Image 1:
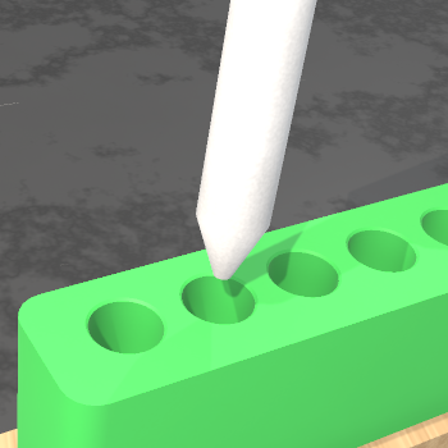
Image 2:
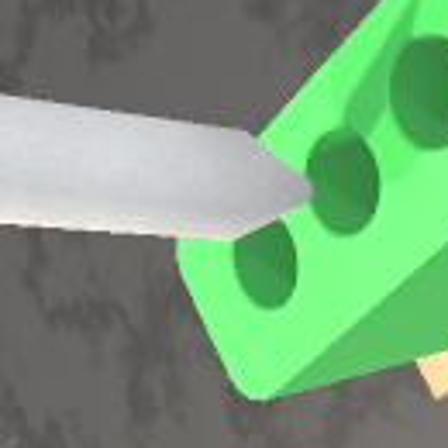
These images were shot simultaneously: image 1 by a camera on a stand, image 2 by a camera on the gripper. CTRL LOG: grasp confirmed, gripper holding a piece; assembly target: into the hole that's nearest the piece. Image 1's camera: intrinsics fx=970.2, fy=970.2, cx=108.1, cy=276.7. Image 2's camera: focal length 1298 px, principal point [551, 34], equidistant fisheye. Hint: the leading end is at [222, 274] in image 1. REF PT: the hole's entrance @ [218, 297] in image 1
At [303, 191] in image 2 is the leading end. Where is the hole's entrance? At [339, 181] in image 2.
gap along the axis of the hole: 7.2 mm
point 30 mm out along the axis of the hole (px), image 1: [239, 186]
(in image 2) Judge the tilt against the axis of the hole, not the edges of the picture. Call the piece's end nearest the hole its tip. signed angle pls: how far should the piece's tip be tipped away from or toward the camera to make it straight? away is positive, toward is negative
-2°
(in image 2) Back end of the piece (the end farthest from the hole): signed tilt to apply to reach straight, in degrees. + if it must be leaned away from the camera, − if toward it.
2°
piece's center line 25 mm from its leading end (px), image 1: [241, 170]
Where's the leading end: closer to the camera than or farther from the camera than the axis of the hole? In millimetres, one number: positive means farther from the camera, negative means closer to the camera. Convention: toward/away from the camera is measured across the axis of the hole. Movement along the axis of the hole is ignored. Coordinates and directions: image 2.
0.3
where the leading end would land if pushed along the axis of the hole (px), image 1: [217, 299]
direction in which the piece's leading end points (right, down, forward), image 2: [0.58, 0.16, 0.80]
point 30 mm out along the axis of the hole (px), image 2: [182, 199]
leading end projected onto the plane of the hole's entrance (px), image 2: [338, 187]
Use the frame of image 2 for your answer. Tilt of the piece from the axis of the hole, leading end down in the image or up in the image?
down
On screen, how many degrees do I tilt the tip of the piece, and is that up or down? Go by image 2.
9°, up
